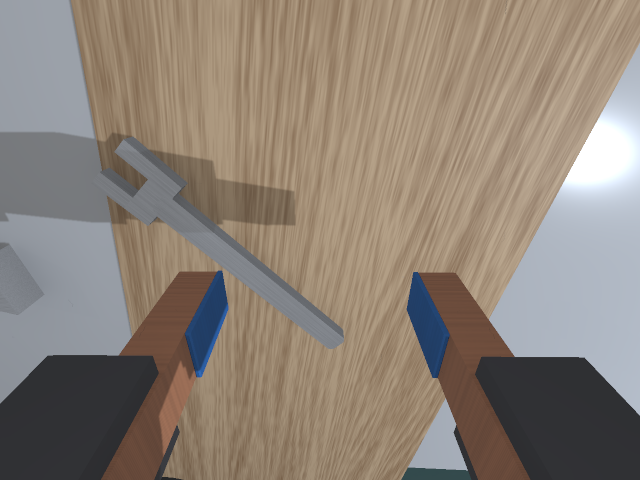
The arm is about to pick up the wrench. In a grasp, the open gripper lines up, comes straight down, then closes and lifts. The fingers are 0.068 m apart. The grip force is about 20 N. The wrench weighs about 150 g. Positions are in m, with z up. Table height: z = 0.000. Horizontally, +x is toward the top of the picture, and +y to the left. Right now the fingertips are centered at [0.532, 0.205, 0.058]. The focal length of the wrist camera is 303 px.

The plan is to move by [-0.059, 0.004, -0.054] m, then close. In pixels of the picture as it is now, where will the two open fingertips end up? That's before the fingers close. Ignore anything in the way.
[256, 313] and [366, 314]

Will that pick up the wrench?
Yes.

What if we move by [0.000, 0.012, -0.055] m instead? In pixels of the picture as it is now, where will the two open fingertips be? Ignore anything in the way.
[231, 226] and [359, 226]

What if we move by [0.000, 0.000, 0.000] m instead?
[226, 289] and [409, 290]

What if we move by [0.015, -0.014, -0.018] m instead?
[268, 231] and [438, 232]

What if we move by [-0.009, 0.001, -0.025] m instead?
[241, 271] and [390, 272]

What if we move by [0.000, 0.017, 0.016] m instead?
[160, 320] and [371, 321]

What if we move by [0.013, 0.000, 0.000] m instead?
[220, 260] and [415, 261]
